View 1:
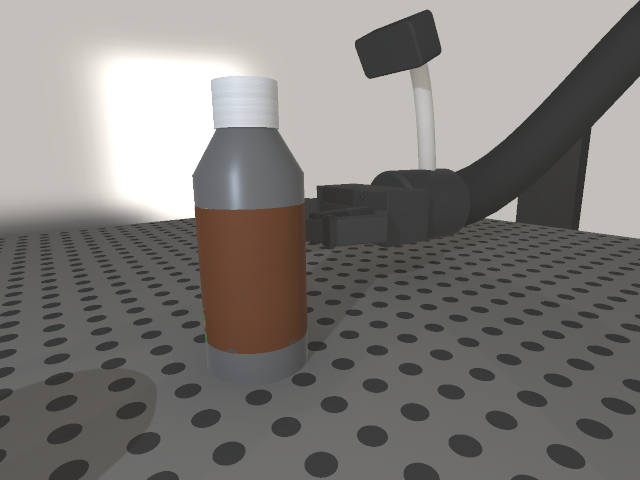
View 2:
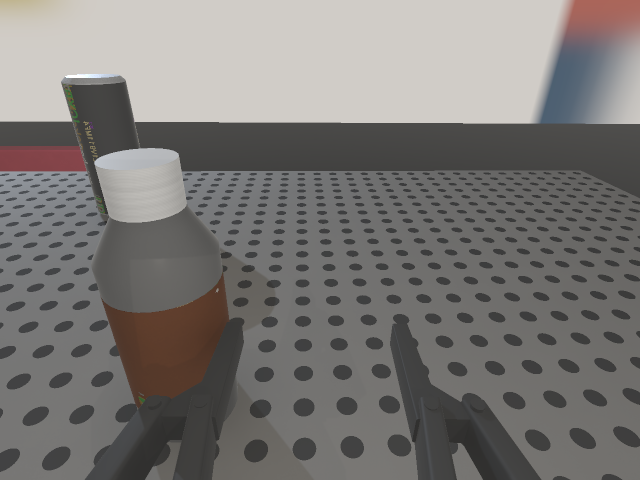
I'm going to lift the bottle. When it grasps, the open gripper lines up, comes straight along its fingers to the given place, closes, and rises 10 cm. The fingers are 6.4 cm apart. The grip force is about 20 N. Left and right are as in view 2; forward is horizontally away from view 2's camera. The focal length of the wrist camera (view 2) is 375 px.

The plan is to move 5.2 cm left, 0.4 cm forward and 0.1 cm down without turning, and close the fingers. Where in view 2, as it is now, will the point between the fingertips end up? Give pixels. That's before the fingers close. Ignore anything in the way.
[199, 328]

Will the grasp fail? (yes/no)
yes

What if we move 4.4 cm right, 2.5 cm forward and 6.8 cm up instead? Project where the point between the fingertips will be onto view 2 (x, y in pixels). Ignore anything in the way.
[426, 163]

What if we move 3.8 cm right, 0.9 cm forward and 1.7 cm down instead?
[396, 347]

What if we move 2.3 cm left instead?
[264, 333]

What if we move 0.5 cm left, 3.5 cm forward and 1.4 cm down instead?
[307, 307]

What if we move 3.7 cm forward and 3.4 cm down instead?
[316, 334]

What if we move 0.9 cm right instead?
[337, 333]

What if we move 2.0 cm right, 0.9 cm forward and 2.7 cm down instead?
[358, 363]
